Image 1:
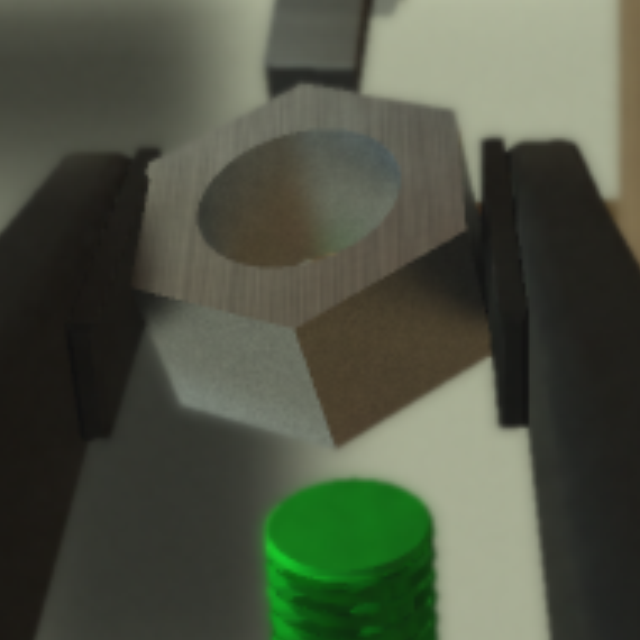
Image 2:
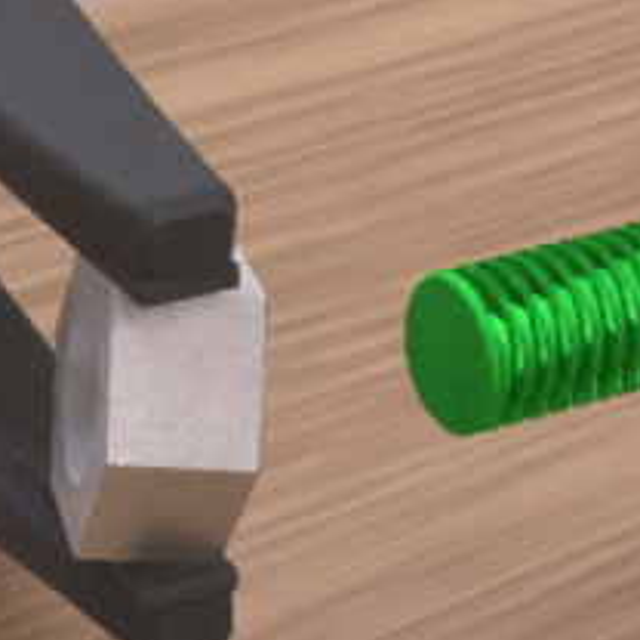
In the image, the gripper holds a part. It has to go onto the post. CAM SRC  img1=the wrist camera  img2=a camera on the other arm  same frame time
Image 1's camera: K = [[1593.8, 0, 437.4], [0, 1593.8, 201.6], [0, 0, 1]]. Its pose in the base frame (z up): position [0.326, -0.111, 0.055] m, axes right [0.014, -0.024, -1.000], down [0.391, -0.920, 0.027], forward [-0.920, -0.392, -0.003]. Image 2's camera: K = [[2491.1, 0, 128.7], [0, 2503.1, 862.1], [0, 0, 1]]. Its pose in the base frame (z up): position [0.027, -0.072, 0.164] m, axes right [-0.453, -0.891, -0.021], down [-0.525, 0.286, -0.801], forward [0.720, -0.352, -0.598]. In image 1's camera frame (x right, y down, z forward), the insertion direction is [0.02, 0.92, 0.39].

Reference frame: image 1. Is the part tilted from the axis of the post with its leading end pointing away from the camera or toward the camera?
Away
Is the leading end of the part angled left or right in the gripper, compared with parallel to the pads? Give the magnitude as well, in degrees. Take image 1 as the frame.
Right, 9 deg
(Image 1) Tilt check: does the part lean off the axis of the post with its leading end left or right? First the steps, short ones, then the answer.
Leading end at (337, 317)
10 mm back along its center line: (309, 229)
If it were straight, that would be at (331, 206)
The difference has a component of 23.2 px left
At about 12.53 px/mm, that's 23.2 / 12.53 = 1.9 mm
Its rear end leans asin(1.9 / 10) = 11° that way, so its leading end points right
Answer: Right
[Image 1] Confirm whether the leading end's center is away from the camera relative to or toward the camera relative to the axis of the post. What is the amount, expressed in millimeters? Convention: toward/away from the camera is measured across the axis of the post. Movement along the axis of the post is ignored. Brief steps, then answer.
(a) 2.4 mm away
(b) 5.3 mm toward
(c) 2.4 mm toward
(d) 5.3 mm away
Image 1: leading end at (337, 317), post at (348, 521)
Image 2: leading end at (227, 400), post at (445, 356)
Let g be the gap along the axis, d the offset away from image 1's camera, and s the offset to the right in image 1
s ≈ 0.0 mm
In image 1 it looks 16.7 mm out along the axis: 0.83 g + 0.56 d = 16.7
In image 2 it looks 19.8 mm out along the axis: 0.86 g - 0.46 d + 0.22 s = 19.8
Solving: g = 21.7 mm, d = -2.4 mm
Answer: c
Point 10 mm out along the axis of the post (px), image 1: (343, 425)
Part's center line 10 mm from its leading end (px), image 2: (119, 393)
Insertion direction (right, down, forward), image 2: [0.89, -0.29, 0.35]
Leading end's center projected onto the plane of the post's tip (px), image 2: (431, 348)
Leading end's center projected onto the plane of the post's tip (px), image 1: (349, 536)
